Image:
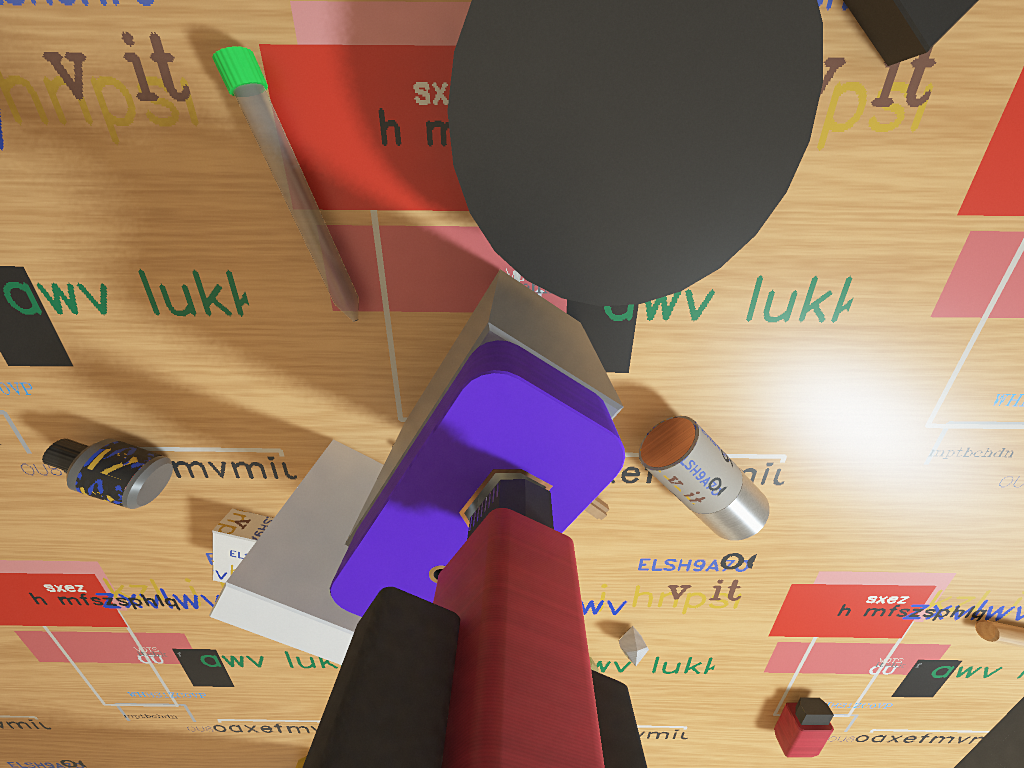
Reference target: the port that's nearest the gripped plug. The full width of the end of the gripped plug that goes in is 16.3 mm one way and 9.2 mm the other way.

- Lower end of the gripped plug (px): (506, 507)
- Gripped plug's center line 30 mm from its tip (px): (497, 691)
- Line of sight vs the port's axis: 42°
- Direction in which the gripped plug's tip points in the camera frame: [0.02, -0.48, 0.88]
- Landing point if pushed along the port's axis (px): (506, 498)
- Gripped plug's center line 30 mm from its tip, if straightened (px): (500, 683)

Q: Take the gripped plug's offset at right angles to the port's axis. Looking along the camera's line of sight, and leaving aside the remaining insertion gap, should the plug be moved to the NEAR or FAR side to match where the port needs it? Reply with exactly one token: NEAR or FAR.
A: FAR

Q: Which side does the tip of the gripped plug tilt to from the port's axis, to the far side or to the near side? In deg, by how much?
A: Near side, 4°

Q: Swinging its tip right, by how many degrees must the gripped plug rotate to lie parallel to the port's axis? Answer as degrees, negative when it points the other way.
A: -1

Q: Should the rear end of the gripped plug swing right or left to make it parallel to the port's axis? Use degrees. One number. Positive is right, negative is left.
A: +1
